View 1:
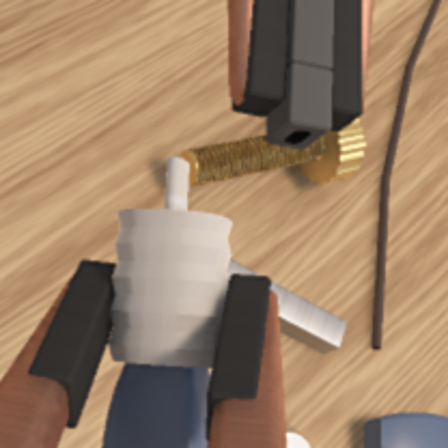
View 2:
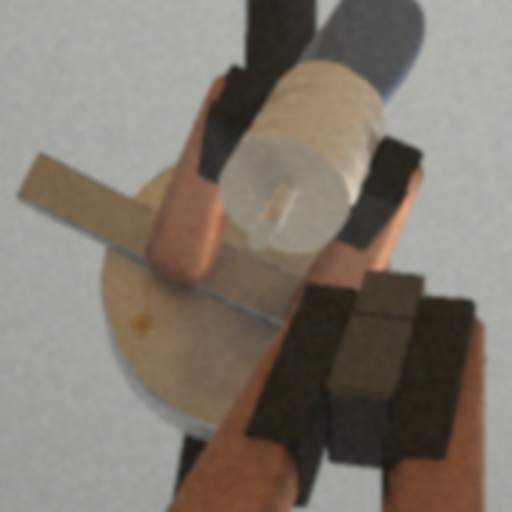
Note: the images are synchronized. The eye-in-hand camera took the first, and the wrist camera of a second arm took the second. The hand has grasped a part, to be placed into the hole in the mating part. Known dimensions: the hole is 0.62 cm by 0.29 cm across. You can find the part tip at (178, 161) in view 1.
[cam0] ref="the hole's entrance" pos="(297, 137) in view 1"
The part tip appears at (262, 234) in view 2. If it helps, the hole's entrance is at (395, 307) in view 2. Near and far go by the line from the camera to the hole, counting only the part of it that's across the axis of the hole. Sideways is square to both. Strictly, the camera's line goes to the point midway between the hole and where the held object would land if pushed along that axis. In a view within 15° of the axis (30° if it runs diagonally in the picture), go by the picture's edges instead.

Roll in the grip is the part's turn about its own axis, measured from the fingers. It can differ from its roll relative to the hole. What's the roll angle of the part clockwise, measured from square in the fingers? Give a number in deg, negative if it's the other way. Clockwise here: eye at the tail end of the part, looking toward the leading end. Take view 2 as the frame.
-9
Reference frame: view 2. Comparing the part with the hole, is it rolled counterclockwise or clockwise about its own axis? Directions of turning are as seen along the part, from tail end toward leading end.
Counterclockwise
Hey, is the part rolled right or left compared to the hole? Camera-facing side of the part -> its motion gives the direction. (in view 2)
Right
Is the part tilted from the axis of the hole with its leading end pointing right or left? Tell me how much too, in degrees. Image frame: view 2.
Left, 1°
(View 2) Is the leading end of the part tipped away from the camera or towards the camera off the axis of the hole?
Away
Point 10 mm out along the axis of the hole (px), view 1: (294, 200)
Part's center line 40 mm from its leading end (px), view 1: (164, 431)
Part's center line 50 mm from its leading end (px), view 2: (363, 49)
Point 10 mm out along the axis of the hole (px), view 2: (408, 265)
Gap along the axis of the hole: 5 mm
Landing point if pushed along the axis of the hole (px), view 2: (251, 256)
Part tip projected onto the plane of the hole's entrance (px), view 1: (181, 127)
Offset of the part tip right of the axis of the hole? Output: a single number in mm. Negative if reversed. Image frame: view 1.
-17
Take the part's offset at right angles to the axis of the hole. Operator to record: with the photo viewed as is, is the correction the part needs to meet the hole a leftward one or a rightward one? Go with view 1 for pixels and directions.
Rightward
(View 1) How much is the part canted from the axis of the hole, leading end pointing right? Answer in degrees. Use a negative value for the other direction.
-1
